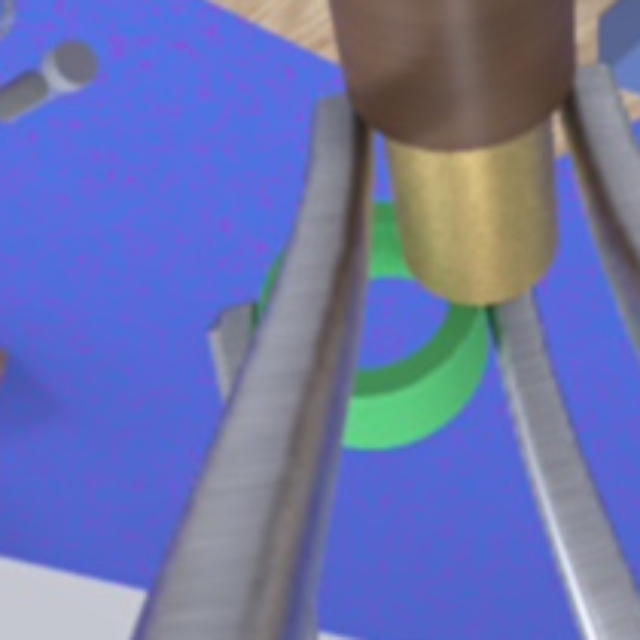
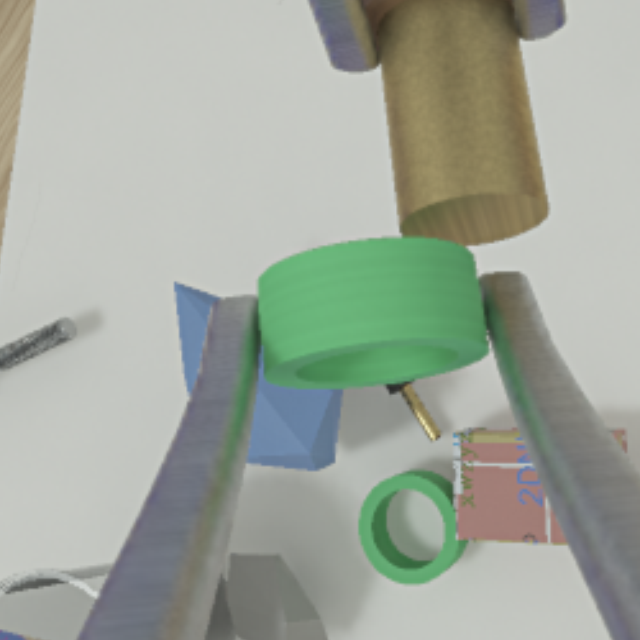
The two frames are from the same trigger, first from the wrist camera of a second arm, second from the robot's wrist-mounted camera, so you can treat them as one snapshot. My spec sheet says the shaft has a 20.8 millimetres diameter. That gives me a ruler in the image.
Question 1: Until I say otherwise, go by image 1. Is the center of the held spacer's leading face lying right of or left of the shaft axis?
Left
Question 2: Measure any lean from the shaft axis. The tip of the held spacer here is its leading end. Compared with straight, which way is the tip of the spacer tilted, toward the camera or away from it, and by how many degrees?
Toward the camera, 2°
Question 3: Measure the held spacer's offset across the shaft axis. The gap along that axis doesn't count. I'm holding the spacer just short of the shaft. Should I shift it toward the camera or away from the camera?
I should shift it away from the camera.
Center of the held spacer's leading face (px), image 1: (369, 291)
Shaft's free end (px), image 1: (479, 235)
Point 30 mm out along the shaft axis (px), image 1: (493, 363)
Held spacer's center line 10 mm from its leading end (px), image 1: (379, 332)
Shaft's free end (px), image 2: (474, 221)
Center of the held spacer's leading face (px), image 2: (366, 271)
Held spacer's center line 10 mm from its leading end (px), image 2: (374, 344)
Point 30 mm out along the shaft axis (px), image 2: (506, 444)
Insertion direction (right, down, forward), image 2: [-0.09, -0.91, 0.41]
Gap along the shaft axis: 5.6 mm
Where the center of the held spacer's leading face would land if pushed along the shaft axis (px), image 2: (362, 233)
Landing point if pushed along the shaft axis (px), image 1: (363, 265)
